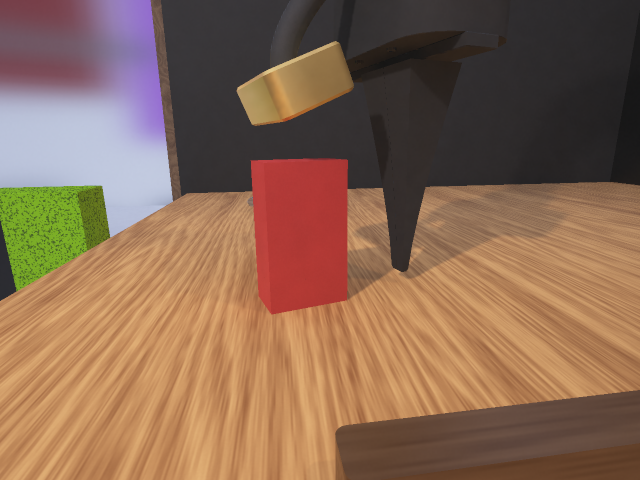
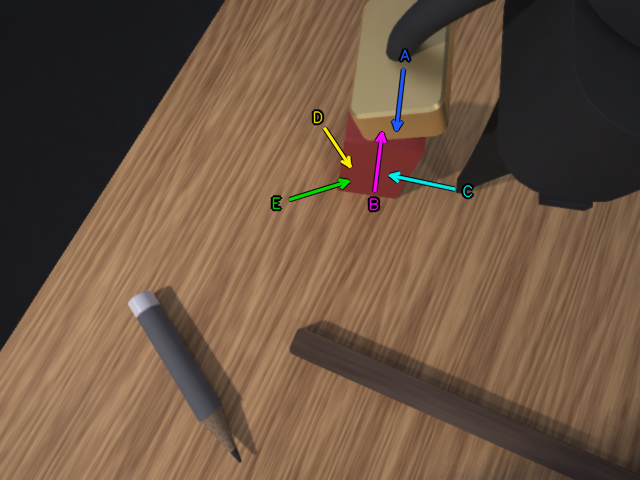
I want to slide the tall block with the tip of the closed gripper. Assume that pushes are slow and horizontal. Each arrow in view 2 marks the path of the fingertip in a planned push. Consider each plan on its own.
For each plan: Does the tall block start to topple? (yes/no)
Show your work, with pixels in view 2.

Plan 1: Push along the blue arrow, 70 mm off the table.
Center of mass: (376, 155)
Path: (403, 69) to (396, 129)
The push is 70 mm up, and the edge of the base is 15 mm past the center of mass.
Tipping takes table friction over about 0.2, and most tables have more.
Answer: yes

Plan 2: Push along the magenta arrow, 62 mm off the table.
Center of mass: (376, 155)
Path: (374, 190) to (382, 133)
The push is 62 mm up, and the edge of the base is 14 mm past the center of mass.
Tipping takes table friction over about 0.2, and most tables have more.
Answer: yes
